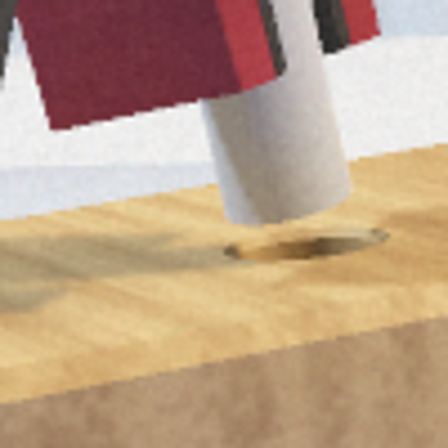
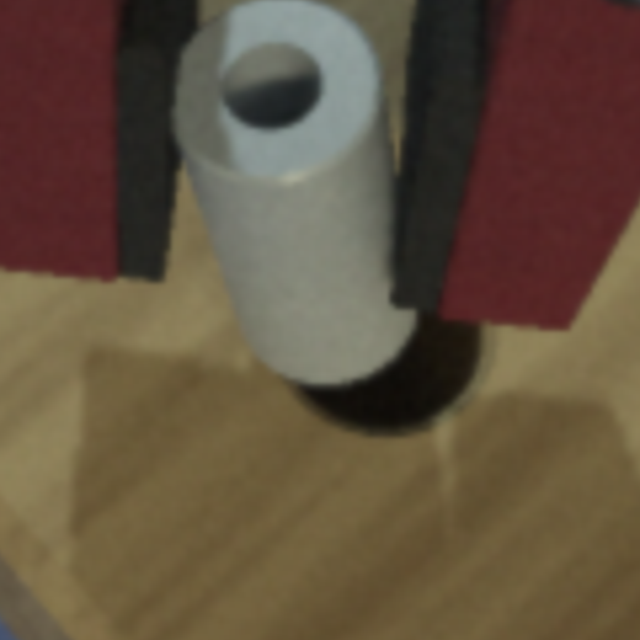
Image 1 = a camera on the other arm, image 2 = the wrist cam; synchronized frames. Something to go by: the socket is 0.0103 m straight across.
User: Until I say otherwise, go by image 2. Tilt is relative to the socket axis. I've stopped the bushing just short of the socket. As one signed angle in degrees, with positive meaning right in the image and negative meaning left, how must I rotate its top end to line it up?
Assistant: 10°
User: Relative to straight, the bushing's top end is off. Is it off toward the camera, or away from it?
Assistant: away
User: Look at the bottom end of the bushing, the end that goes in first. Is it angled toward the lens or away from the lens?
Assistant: toward
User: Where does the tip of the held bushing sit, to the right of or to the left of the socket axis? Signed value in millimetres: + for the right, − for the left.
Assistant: -2.9
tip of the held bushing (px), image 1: (289, 201)
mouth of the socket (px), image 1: (306, 243)
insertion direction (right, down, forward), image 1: [0.11, 0.99, 0.10]
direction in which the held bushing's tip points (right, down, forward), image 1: [0.23, 0.95, 0.22]
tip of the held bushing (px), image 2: (326, 299)
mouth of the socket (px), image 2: (381, 325)
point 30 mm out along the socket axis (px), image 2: (444, 51)
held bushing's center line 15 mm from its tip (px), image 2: (288, 150)
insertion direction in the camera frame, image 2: [0.03, 0.45, 0.89]
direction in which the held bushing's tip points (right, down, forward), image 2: [0.19, 0.51, 0.84]
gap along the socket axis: 3.5 mm
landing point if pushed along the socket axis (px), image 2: (322, 324)
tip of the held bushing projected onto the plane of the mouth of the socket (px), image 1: (294, 252)
